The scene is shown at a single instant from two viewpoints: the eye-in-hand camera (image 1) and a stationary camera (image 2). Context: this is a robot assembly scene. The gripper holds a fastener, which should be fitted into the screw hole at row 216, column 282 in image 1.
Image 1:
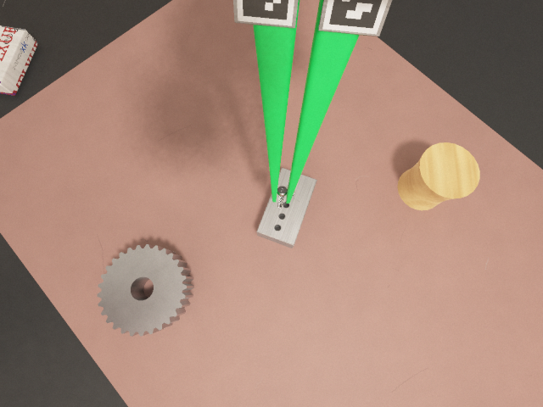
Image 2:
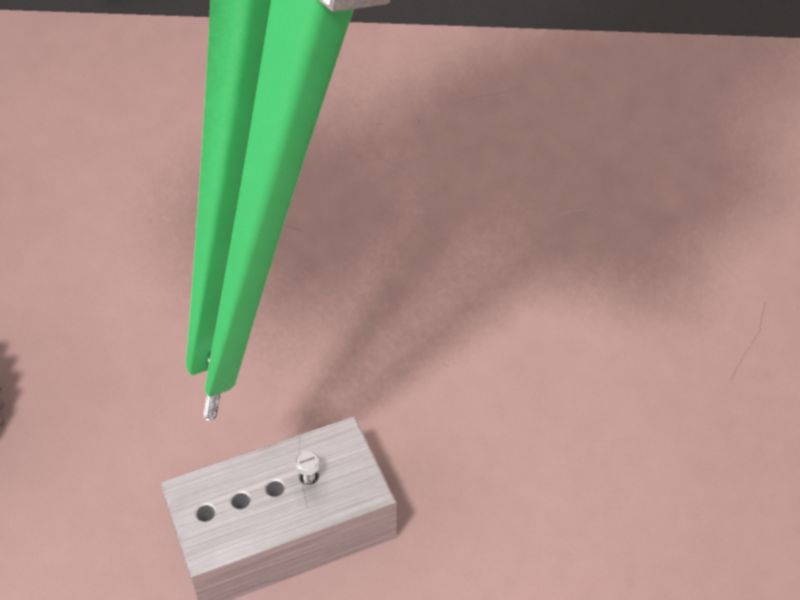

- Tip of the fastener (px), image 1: (279, 206)
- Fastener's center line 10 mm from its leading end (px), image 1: (281, 197)
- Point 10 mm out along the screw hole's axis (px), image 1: (282, 212)
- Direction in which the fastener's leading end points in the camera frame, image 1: [-0.05, 0.51, 0.86]
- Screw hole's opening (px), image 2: (240, 500)
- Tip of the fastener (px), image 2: (210, 416)
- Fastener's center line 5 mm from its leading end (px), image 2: (212, 400)
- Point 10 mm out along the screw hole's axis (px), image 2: (236, 478)
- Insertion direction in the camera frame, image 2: [0.00, 0.66, 0.75]
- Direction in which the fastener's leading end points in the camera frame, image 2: [-0.23, 0.75, 0.62]
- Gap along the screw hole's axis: 34.6 mm
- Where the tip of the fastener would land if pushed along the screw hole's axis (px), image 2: (227, 497)
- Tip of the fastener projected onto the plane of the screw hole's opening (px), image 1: (278, 218)

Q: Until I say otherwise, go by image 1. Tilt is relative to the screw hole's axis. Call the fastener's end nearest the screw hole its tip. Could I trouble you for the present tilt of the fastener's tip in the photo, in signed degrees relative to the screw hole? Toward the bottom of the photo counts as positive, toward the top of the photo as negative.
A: +16°

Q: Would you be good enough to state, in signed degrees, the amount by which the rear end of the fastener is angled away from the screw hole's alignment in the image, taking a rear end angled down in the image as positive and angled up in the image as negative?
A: -16°

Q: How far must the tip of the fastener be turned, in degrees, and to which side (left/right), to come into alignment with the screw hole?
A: 2 degrees, right

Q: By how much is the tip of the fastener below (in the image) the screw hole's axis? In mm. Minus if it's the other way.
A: 2.0

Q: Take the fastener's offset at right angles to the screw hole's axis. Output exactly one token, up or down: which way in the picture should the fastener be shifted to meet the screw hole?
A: up

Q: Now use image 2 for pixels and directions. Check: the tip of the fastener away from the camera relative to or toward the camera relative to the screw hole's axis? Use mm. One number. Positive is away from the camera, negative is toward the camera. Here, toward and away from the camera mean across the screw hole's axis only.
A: 1.5
